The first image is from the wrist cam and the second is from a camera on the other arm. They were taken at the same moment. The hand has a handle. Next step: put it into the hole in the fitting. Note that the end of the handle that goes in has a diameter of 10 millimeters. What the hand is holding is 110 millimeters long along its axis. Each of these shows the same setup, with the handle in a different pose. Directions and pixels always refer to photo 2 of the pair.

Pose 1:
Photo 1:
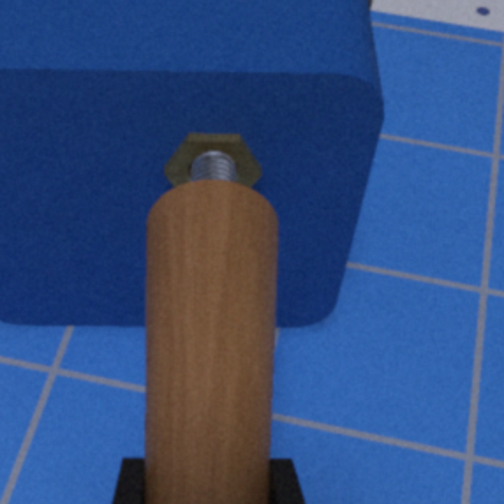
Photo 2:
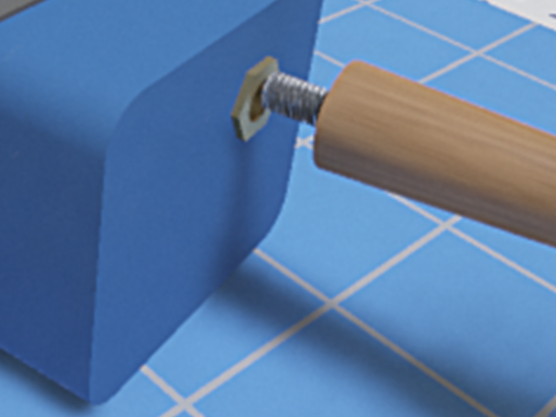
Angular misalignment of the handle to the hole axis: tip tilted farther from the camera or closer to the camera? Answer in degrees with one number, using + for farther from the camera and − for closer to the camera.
2
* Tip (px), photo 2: (270, 89)
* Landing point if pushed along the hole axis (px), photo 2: (263, 87)
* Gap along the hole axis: 2.0 mm

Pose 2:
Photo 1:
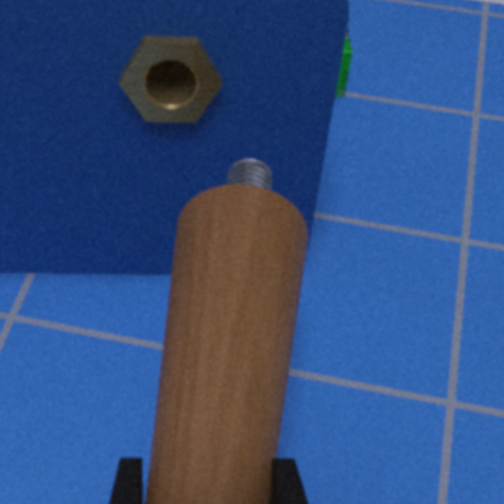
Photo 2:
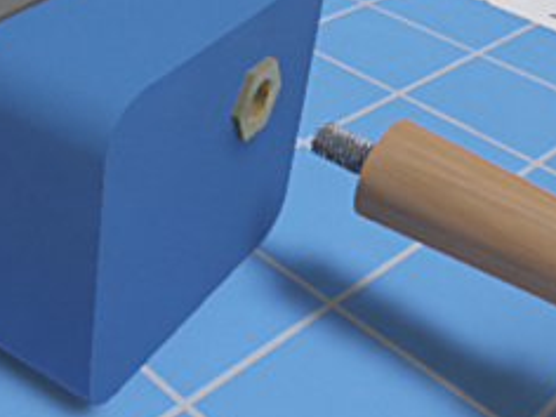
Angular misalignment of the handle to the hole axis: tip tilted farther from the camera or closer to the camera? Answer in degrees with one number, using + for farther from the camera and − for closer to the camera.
6
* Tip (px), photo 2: (320, 136)
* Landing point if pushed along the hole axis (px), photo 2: (283, 122)
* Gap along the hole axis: 10.7 mm

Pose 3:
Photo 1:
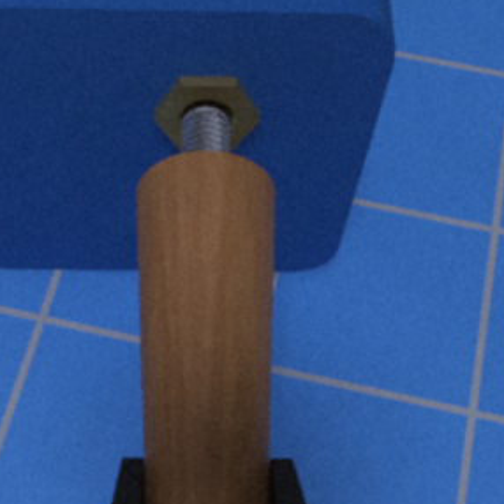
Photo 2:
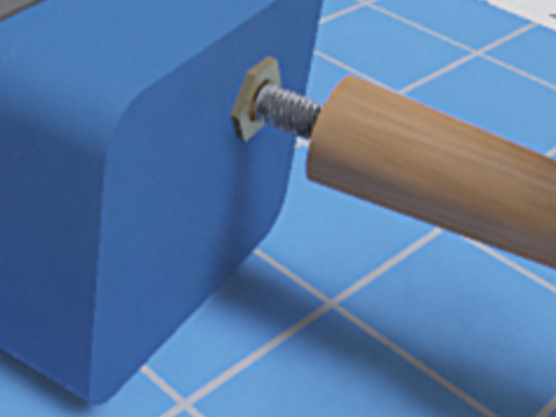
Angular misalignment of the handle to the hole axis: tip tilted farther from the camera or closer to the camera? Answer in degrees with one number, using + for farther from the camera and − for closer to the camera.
0
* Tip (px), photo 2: (262, 101)
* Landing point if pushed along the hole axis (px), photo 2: (260, 100)
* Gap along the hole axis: 0.7 mm

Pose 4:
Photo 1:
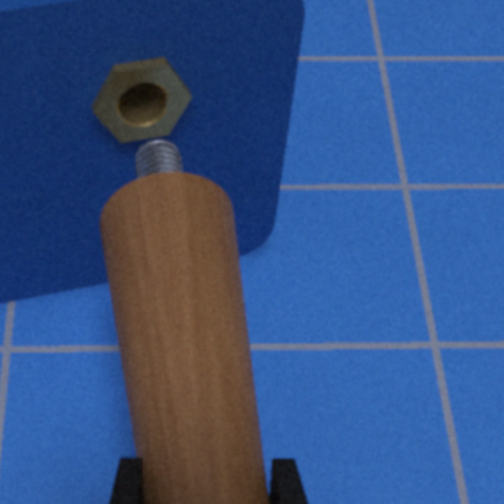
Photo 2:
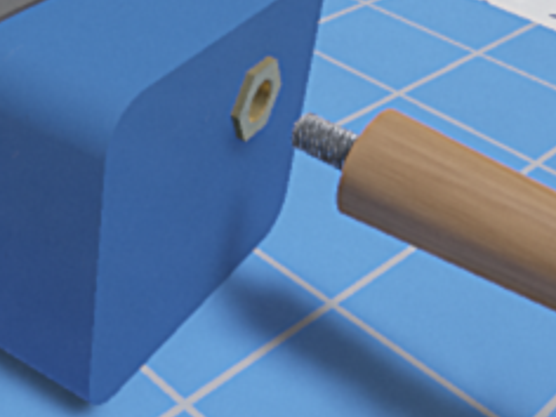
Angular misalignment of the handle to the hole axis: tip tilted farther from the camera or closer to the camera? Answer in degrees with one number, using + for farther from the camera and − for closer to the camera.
7
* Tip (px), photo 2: (302, 129)
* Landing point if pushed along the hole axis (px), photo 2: (259, 112)
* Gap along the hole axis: 11.8 mm
